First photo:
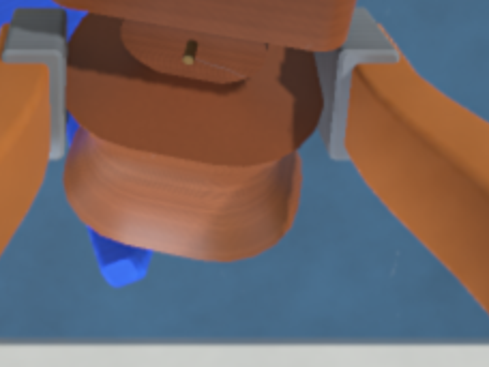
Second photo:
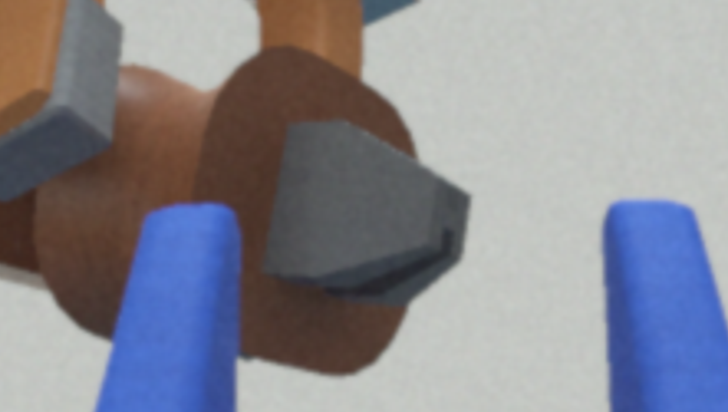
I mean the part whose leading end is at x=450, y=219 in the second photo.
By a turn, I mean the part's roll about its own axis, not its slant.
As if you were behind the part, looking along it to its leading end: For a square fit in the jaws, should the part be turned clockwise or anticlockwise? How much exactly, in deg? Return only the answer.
14° anticlockwise
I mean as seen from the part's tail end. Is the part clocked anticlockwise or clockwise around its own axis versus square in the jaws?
clockwise
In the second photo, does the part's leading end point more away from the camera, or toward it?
toward
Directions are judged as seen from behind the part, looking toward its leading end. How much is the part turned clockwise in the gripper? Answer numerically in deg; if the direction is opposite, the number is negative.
14
